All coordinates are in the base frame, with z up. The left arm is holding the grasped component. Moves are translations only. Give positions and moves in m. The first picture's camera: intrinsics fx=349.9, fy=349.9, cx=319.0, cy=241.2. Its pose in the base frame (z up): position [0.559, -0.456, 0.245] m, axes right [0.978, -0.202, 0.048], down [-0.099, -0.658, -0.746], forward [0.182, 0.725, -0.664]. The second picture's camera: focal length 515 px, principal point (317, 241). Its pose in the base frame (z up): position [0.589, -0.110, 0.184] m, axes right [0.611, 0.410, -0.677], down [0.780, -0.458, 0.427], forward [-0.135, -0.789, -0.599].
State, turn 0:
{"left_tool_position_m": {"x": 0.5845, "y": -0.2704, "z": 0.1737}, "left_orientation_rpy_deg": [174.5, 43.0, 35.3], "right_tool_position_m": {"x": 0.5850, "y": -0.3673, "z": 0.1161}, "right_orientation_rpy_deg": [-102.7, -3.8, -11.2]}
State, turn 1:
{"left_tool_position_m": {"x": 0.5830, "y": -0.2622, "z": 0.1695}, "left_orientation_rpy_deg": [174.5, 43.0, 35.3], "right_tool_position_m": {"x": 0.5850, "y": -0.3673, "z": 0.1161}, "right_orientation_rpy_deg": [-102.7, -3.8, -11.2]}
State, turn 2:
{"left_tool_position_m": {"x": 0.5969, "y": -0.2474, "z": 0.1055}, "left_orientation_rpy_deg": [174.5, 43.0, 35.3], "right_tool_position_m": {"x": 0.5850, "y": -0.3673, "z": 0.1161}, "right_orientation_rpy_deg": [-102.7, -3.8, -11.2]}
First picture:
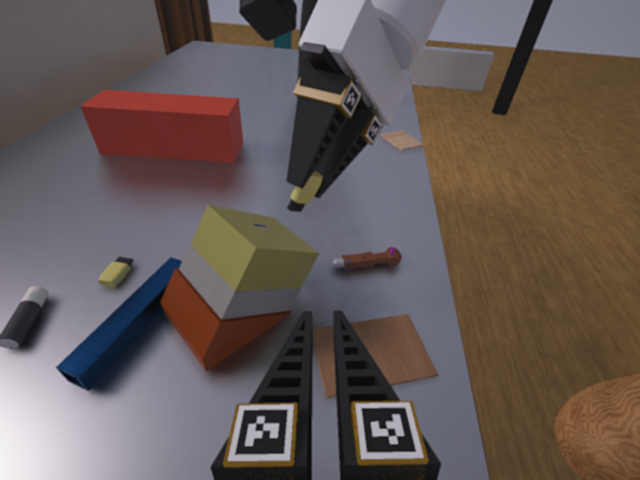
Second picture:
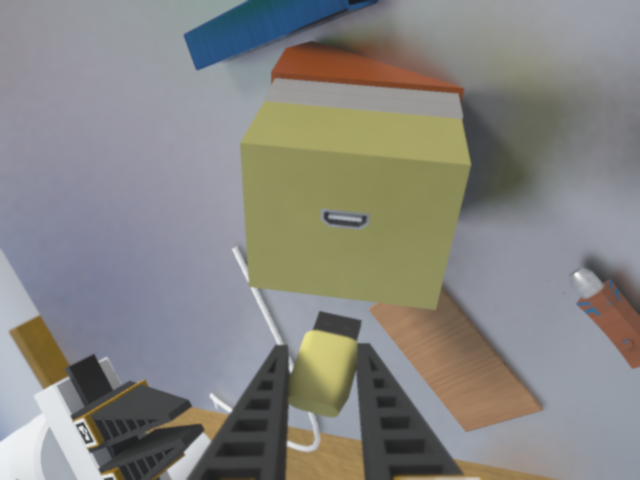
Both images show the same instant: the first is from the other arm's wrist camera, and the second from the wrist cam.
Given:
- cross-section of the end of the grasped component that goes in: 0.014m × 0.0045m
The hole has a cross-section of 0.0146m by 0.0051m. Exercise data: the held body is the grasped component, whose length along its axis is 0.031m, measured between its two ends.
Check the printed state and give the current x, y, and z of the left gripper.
{"x": 0.5969, "y": -0.2474, "z": 0.1055}
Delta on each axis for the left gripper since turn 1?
{"x": 0.0139, "y": 0.0148, "z": -0.0640}
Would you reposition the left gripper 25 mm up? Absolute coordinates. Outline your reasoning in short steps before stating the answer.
Now at {"x": 0.5969, "y": -0.2474, "z": 0.1055}
Move by {"x": 0.0000, "y": 0.0000, "z": 0.0250}
x: 0.5969 + 0.0000 = 0.5969
y: -0.2474 + 0.0000 = -0.2474
z: 0.1055 + 0.0250 = 0.1305
Final answer: {"x": 0.5969, "y": -0.2474, "z": 0.1305}
